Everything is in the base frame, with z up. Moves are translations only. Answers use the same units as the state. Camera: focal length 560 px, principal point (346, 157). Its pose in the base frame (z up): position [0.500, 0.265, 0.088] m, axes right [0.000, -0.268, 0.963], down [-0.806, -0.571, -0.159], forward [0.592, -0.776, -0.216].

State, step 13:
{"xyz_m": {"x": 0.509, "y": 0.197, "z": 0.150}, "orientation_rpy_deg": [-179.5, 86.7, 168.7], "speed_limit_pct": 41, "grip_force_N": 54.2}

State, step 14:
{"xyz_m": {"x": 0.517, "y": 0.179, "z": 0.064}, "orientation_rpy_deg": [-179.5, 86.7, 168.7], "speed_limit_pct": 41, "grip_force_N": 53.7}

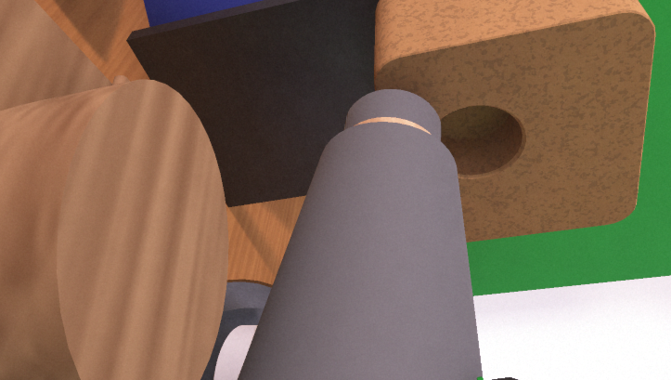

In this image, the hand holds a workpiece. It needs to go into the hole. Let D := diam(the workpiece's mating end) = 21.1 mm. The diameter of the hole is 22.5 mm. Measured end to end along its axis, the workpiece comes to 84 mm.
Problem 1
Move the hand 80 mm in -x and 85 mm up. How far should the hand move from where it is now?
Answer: {"x": -0.080, "y": 0.000, "z": 0.085}
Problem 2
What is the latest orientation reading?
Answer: [-179.5, 86.7, 168.7]
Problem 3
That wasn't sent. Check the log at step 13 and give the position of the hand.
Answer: {"x": 0.509, "y": 0.197, "z": 0.150}
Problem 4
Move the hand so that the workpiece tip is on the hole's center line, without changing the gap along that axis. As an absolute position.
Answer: {"x": 0.514, "y": 0.164, "z": 0.081}
